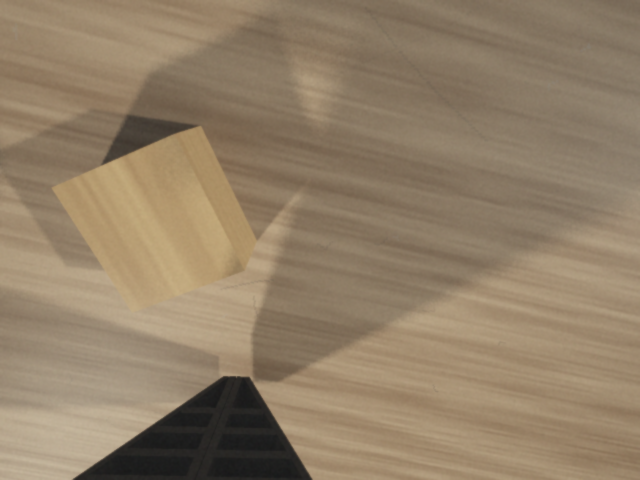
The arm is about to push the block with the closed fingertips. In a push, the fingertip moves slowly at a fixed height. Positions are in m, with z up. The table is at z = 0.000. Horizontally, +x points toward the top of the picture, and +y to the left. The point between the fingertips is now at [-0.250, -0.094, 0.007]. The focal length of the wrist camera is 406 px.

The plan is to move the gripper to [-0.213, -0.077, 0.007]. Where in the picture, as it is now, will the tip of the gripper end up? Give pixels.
[151, 271]

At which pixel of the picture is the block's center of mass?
[167, 217]

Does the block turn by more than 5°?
Yes

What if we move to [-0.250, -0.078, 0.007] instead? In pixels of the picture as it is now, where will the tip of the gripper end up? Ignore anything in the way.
[178, 399]

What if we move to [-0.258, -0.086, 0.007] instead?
[208, 422]
